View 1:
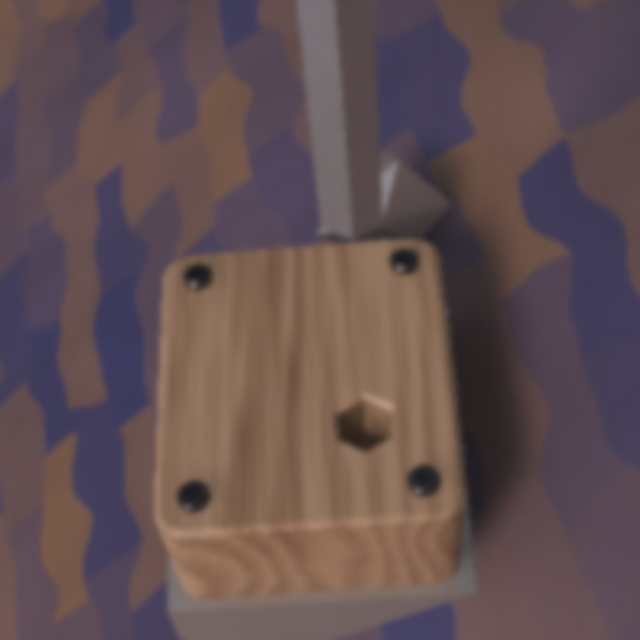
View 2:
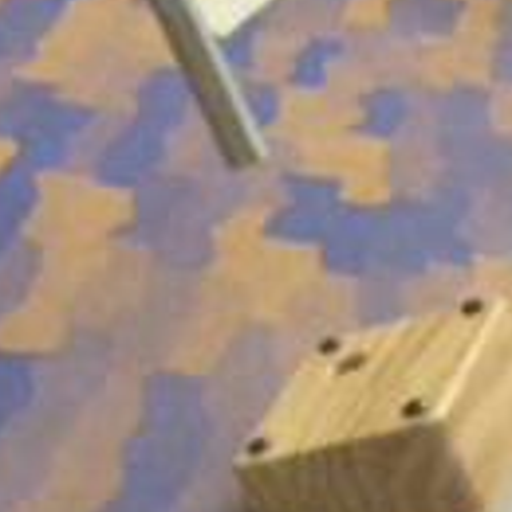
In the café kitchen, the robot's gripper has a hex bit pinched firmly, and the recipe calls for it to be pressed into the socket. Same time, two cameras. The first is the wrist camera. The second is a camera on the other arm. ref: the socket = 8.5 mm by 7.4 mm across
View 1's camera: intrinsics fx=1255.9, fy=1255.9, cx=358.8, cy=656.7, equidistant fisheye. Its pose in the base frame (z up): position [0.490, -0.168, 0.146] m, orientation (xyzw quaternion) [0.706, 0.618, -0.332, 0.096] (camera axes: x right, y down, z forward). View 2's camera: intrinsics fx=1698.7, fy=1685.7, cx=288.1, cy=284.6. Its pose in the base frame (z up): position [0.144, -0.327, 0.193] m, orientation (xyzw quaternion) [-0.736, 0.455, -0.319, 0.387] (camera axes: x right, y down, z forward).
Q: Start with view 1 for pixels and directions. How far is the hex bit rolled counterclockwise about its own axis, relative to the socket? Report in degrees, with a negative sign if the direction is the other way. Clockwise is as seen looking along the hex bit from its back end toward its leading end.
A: 0
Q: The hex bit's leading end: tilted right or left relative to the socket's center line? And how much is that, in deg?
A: 0°
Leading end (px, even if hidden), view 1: (351, 215)
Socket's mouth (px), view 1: (364, 422)
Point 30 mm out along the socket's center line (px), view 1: (354, 285)
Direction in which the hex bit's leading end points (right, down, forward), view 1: [0.04, 0.37, 0.93]
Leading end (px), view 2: (249, 162)
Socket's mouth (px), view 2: (347, 364)
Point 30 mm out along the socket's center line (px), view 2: (279, 223)
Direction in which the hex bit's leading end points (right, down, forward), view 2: [0.41, 0.87, 0.28]
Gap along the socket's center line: 42.5 mm
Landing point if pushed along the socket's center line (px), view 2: (346, 364)
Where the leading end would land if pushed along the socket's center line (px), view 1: (366, 423)
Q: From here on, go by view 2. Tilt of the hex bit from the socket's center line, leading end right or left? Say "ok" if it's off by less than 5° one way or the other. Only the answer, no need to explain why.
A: ok
